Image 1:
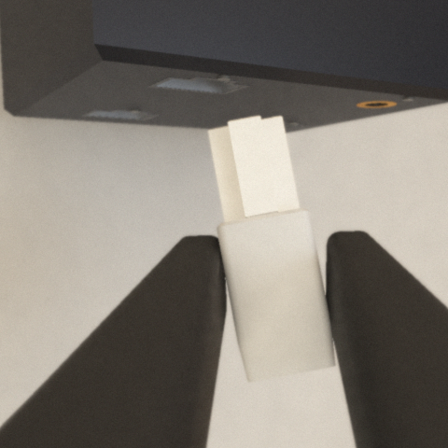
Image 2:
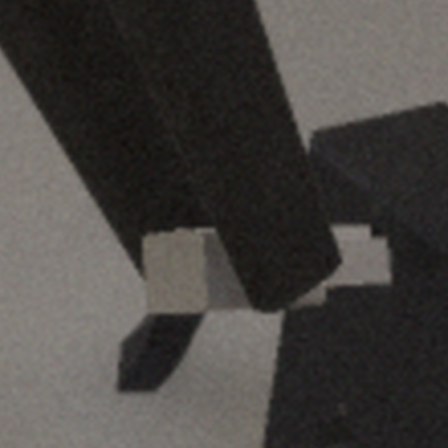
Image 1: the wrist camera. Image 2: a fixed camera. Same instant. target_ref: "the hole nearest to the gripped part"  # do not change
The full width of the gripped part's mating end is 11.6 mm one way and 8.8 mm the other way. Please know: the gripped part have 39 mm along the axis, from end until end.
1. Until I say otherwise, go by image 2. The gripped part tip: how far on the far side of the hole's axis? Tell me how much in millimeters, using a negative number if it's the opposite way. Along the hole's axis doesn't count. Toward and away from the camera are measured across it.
-7.4
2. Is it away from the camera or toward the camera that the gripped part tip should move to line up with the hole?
Away
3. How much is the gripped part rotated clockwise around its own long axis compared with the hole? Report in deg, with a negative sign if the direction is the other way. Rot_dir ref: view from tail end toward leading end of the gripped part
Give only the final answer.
-32
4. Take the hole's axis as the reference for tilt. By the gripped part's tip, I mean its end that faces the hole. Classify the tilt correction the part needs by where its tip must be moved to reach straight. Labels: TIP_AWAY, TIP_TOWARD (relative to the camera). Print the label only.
TIP_TOWARD
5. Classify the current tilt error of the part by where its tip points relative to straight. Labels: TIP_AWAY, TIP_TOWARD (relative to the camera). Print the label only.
TIP_AWAY
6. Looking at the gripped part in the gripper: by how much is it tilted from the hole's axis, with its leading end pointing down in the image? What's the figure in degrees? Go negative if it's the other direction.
+8
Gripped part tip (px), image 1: (246, 127)
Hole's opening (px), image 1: (198, 86)
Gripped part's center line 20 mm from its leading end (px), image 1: (269, 251)
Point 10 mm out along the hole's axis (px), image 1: (200, 150)
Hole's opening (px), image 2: (369, 257)
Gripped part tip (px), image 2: (363, 262)
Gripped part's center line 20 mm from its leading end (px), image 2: (268, 267)
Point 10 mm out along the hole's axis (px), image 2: (318, 270)
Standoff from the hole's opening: 6.6 mm
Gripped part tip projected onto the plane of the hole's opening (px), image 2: (397, 253)
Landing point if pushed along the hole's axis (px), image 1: (245, 85)
